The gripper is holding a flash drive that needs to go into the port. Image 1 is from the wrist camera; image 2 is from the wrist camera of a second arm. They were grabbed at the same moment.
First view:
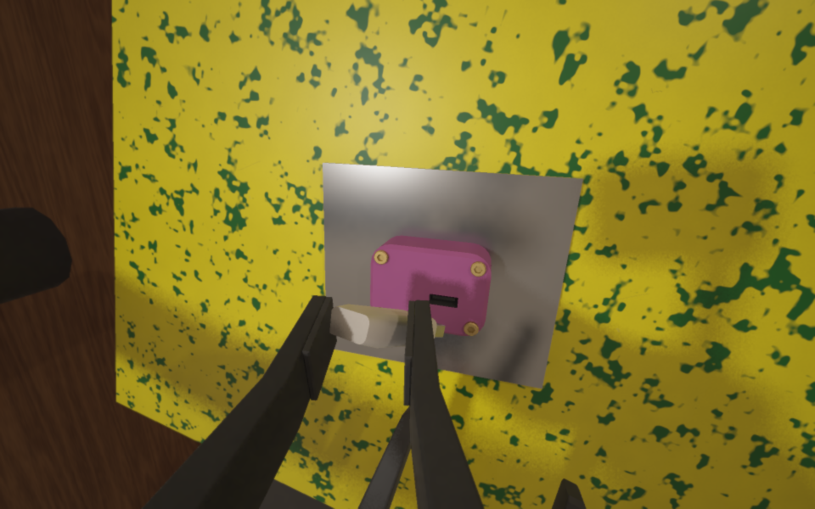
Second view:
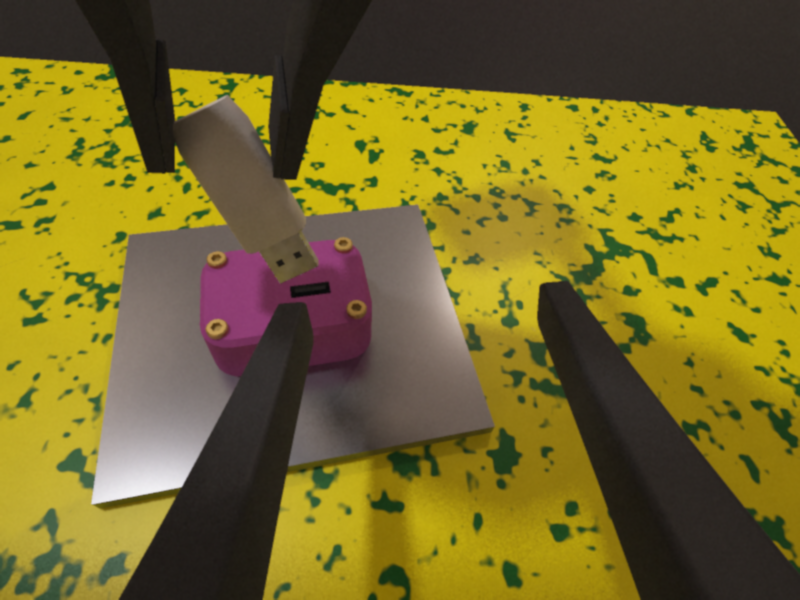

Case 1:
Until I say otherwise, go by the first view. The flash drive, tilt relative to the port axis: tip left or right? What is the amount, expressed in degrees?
Right, 27°
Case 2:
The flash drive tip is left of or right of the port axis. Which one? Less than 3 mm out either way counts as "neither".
neither
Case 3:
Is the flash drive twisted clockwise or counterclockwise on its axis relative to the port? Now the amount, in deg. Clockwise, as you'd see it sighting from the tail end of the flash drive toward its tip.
0°
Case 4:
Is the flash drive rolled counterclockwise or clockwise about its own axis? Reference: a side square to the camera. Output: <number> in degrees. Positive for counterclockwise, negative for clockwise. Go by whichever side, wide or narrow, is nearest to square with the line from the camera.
-13
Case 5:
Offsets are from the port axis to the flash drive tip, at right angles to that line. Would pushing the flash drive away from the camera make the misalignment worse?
Yes
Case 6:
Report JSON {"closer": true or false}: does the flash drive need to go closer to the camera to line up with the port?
{"closer": true}
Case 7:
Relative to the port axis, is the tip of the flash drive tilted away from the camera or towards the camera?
Away
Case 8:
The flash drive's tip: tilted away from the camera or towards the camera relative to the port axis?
Away
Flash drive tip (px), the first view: [430, 327]
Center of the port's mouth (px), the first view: [443, 300]
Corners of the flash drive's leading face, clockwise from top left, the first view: [419, 317], [445, 325], [443, 337], [416, 329]
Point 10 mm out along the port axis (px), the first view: [439, 310]
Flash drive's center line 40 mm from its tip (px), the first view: [364, 325]
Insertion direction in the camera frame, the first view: [0.24, -0.27, 0.93]
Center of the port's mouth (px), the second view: [310, 289]
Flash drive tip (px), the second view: [299, 271]
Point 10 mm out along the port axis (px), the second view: [307, 269]
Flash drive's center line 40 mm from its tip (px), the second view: [217, 139]
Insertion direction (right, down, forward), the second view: [-0.06, 0.60, 0.80]
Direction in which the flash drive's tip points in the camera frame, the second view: [0.39, 0.76, 0.52]
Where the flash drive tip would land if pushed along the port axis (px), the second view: [304, 303]
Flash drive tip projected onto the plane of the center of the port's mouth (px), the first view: [436, 310]
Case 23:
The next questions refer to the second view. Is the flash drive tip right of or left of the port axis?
Left
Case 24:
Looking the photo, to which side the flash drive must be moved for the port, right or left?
Right
